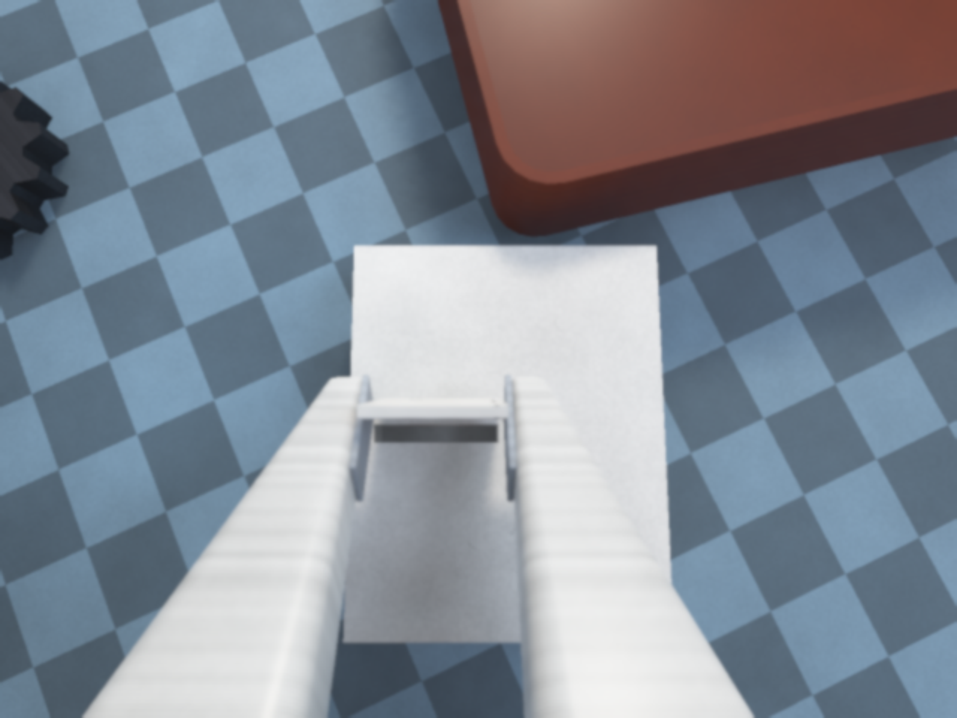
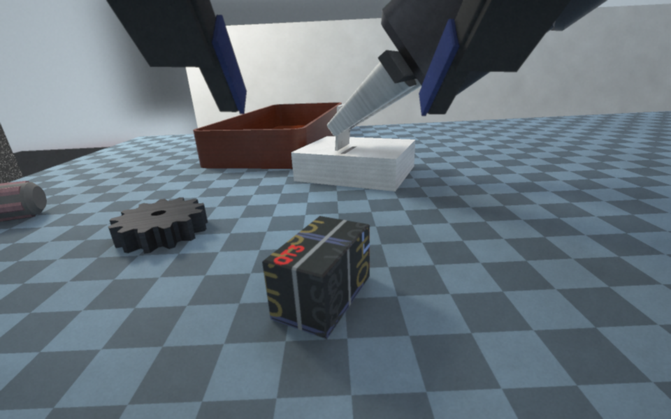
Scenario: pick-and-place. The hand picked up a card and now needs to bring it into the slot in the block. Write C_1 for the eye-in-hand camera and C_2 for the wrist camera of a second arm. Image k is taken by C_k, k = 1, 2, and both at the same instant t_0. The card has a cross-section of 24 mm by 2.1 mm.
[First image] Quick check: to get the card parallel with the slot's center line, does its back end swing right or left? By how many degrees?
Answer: 0°
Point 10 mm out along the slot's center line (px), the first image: [433, 432]
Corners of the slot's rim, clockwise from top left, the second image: [340, 153], [352, 146], [357, 146], [344, 154]
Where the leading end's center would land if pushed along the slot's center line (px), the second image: [342, 149]
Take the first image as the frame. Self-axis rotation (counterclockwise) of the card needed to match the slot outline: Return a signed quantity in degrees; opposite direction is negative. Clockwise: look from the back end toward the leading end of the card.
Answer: 0
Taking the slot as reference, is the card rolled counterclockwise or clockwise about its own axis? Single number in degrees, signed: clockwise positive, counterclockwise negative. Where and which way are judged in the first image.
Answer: 0
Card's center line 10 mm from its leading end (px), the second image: [343, 134]
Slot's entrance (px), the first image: [436, 433]
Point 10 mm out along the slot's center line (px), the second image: [348, 136]
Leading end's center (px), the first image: [442, 404]
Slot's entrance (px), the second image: [348, 149]
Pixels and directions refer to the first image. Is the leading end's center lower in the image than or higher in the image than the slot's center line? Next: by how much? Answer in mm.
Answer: Higher, 5.9 mm
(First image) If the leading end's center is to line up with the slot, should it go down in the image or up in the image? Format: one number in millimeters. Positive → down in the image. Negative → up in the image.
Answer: 5.9
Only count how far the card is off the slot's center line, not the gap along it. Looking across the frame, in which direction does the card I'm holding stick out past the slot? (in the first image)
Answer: To the right.
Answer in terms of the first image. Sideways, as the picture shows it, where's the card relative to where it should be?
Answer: Too far right
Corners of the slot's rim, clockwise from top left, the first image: [374, 424], [498, 424], [498, 442], [373, 442]
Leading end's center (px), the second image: [342, 147]
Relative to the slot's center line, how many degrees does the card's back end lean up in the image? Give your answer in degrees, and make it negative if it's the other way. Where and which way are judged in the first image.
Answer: -6
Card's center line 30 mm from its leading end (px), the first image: [433, 411]
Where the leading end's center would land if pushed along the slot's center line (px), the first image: [442, 404]
